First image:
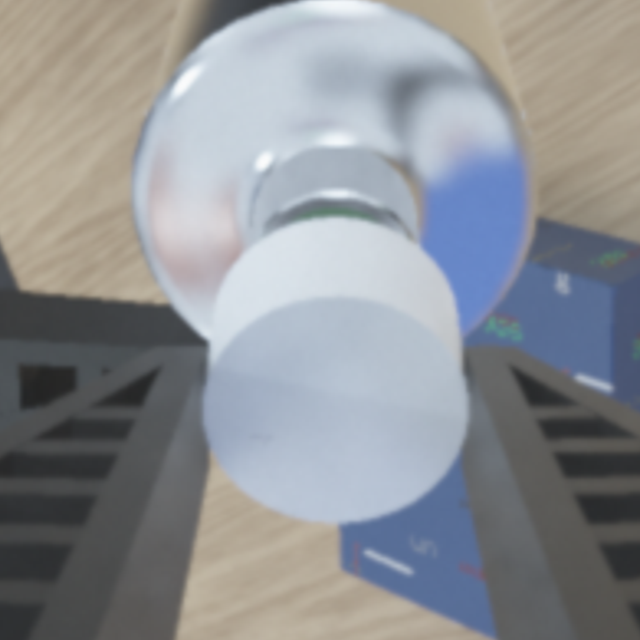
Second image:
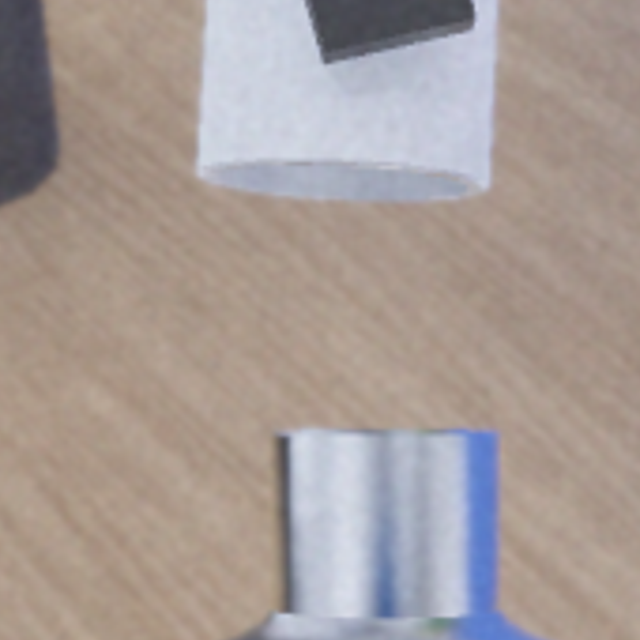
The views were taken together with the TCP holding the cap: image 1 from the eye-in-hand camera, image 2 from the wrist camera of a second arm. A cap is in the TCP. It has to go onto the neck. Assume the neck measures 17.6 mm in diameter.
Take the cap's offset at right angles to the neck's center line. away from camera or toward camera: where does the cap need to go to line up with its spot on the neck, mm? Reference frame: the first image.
away from camera, 3.2 mm

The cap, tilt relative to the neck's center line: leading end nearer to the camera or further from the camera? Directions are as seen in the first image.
Nearer

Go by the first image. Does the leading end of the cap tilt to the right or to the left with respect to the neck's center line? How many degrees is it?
0 degrees
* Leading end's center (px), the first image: [335, 327]
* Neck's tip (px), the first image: [334, 273]
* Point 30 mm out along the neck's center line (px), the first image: [334, 418]
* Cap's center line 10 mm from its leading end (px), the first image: [335, 384]
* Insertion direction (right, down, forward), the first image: [0.00, -0.36, 0.93]
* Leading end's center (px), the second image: [342, 183]
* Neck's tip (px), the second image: [385, 430]
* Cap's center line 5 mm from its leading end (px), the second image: [346, 118]
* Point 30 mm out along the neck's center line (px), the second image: [385, 40]
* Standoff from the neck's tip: 18.9 mm
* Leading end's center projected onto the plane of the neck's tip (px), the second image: [342, 430]
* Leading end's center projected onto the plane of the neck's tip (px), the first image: [335, 244]
